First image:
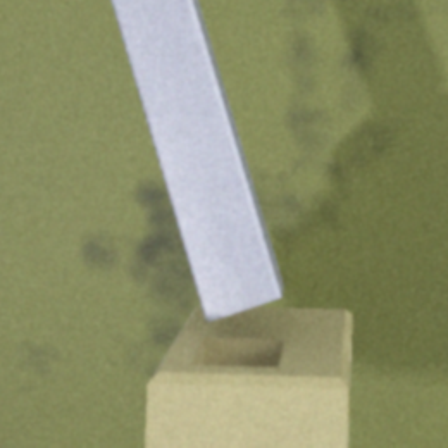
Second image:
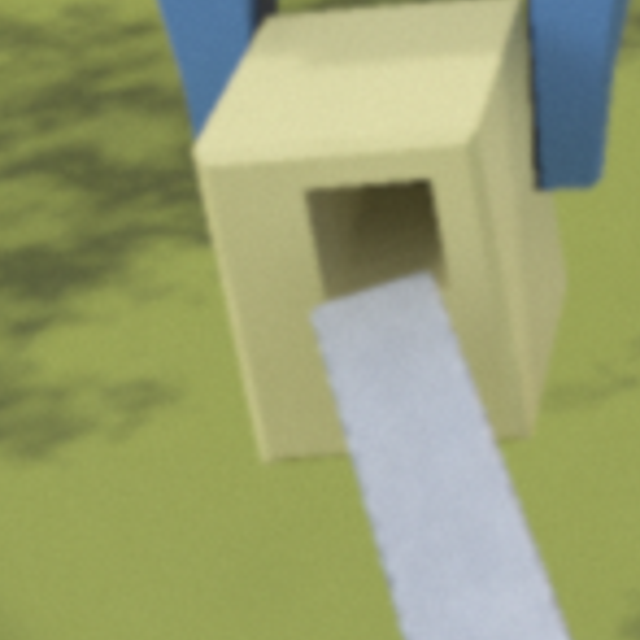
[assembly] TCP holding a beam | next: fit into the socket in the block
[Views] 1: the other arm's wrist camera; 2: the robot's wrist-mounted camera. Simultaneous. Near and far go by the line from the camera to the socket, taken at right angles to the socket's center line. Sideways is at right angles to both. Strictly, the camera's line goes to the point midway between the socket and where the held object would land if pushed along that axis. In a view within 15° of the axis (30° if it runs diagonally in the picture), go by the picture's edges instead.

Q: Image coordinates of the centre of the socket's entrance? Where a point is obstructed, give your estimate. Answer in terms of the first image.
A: (239, 352)

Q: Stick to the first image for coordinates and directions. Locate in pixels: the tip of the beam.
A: (246, 302)

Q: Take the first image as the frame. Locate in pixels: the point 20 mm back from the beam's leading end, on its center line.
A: (201, 153)

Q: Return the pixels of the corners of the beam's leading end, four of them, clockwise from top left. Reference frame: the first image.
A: (212, 306), (283, 283), (282, 297), (205, 322)

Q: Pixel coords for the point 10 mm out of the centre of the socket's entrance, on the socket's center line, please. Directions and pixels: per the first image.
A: (242, 270)

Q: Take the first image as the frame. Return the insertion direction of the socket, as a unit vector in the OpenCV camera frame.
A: [-0.03, 1.00, -0.01]

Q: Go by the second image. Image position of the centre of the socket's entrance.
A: (377, 239)

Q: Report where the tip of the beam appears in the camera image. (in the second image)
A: (386, 340)

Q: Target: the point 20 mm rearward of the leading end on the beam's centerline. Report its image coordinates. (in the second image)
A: (430, 474)

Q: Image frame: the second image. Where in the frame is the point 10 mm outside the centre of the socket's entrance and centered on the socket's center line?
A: (354, 301)

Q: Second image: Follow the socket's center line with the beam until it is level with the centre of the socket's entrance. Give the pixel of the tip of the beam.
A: (395, 313)

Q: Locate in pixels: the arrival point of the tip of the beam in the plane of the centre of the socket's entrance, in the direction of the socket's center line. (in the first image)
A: (245, 334)

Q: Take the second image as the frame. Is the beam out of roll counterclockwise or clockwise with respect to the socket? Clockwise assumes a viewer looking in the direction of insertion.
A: counterclockwise

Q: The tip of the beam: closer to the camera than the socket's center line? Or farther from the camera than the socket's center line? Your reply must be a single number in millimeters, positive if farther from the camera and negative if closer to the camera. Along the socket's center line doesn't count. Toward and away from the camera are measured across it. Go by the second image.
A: +6.2

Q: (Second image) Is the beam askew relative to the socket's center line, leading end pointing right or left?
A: left
